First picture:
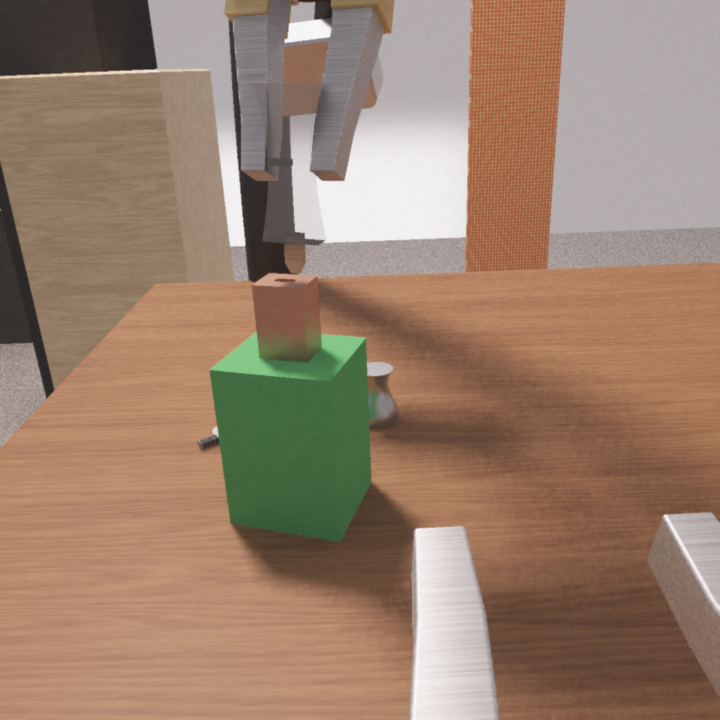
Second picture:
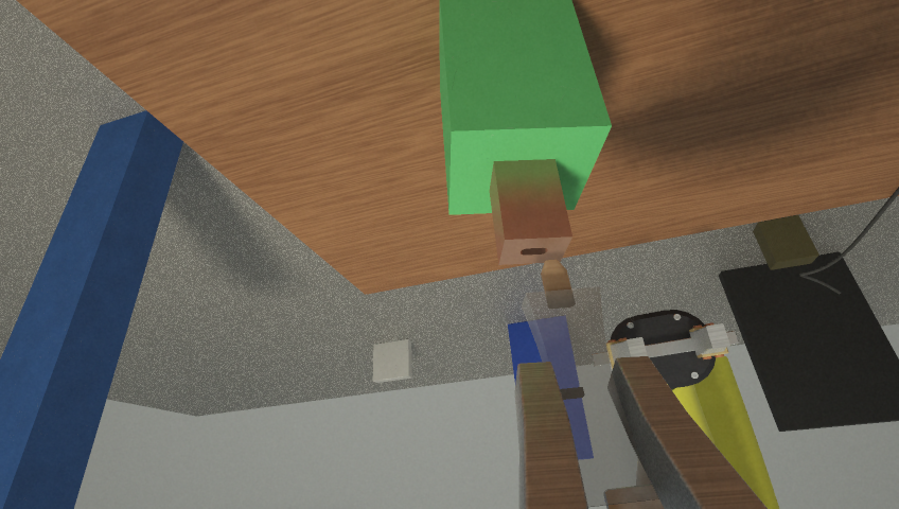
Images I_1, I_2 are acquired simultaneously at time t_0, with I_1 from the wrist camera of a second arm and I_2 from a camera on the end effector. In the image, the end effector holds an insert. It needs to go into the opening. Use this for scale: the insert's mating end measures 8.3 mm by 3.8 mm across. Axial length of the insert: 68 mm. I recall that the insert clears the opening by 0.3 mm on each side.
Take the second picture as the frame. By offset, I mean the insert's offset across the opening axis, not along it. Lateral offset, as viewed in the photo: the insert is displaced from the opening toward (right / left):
Right

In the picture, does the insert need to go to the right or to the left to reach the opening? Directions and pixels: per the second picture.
It needs to go to the left.

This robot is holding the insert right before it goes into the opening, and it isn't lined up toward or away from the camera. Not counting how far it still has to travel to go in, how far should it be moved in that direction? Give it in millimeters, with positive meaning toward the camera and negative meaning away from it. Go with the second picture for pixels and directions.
+1.9 mm

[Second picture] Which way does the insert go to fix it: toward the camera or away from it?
Toward the camera, 1.9 mm.

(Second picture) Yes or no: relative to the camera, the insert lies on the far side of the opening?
Yes

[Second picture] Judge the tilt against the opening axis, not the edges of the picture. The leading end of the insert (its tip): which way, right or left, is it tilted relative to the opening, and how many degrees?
Left, 2.3°
